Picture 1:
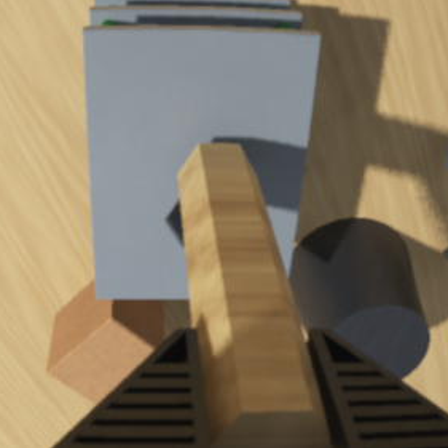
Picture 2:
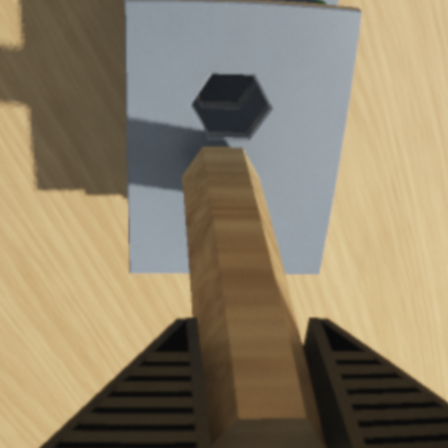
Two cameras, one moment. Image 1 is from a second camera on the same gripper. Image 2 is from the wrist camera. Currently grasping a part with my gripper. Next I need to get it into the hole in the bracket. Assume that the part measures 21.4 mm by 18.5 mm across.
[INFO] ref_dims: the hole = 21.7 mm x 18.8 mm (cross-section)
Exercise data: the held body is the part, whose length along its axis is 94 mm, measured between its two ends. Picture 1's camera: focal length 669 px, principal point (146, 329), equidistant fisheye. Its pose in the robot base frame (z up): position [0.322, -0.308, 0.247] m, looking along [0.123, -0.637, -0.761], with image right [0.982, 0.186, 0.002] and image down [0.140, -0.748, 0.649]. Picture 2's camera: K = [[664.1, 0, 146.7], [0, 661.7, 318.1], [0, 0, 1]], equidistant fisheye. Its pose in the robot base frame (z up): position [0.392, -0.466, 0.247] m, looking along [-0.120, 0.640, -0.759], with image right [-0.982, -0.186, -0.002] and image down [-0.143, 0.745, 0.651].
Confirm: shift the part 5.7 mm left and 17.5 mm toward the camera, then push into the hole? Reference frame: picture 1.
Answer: No. That move goes the wrong way. Move the part 5.7 mm left and 17.5 mm away from the camera. Then guide it straight in.
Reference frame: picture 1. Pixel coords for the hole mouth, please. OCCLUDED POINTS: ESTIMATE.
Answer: (204, 220)
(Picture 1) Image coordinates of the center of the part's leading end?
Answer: (217, 174)
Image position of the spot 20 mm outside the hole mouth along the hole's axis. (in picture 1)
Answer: (209, 259)
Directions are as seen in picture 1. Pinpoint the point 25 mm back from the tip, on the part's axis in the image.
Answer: (227, 222)
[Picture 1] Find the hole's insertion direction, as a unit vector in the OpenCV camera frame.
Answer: [0.00, -0.65, 0.76]
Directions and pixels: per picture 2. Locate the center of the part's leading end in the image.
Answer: (220, 176)
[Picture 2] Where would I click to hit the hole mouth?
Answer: (230, 107)
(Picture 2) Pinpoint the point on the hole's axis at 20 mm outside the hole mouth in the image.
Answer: (239, 138)
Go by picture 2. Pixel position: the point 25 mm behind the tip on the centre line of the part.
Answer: (229, 226)
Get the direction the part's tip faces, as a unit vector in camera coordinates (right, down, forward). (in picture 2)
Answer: [0.01, -0.65, 0.76]
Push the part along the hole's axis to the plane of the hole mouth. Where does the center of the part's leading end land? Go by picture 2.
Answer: (218, 166)
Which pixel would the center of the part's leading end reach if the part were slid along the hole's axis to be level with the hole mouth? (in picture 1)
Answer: (215, 164)
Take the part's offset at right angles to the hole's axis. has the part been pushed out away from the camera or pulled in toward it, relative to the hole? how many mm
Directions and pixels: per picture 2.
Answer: pushed out away from the camera, 17.0 mm
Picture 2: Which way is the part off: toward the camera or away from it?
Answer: Away from the camera, 17.0 mm.
